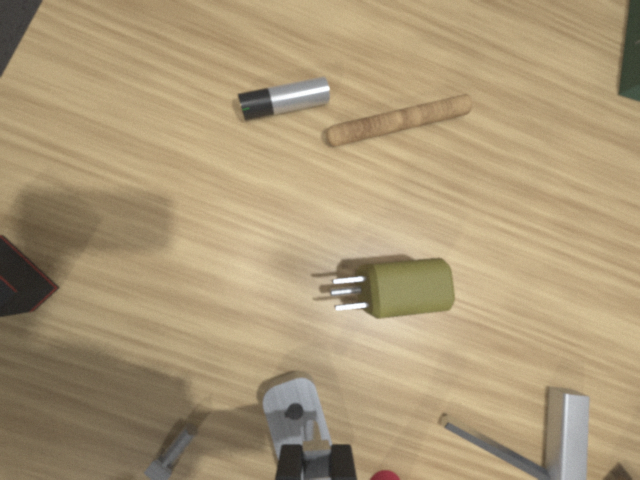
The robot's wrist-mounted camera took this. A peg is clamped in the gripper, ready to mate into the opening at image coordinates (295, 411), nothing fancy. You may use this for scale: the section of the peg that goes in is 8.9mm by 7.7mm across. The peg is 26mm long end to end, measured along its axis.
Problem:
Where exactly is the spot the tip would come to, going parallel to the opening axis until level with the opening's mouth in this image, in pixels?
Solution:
(309, 417)

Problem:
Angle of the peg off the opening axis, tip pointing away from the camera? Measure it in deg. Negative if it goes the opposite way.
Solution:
-3

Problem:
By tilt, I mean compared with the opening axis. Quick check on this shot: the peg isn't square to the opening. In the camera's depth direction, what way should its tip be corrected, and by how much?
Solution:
Away from the camera, 3°

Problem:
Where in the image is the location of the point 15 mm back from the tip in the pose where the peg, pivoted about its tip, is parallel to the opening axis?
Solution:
(313, 447)

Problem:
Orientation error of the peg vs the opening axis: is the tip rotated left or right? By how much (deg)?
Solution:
0 degrees

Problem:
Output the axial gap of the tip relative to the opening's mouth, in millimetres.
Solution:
11

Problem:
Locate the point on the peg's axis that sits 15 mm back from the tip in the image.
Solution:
(314, 448)

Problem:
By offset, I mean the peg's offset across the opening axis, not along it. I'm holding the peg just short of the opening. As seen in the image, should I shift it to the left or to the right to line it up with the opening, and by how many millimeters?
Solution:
To the left, 7 mm

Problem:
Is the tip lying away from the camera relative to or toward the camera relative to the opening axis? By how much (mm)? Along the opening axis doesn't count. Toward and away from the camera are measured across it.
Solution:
4 mm away

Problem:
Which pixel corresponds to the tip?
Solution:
(311, 428)

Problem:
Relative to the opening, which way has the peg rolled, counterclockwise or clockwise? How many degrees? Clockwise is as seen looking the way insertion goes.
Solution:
17 degrees clockwise

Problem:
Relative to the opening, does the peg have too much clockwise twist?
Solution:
Yes.
